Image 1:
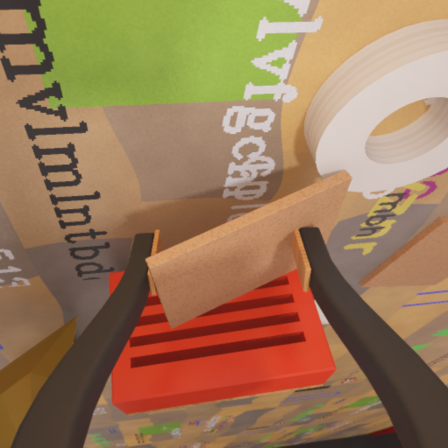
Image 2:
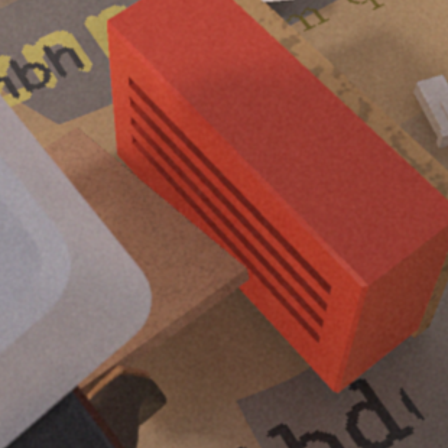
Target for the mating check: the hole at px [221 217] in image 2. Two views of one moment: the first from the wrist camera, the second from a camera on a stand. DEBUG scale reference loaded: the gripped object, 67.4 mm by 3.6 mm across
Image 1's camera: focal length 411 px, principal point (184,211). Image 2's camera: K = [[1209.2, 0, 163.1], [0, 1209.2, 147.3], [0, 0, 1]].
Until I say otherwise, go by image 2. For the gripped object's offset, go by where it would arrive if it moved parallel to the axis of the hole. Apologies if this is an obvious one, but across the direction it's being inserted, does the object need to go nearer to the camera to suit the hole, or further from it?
nearer

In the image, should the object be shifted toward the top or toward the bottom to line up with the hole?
Toward the bottom
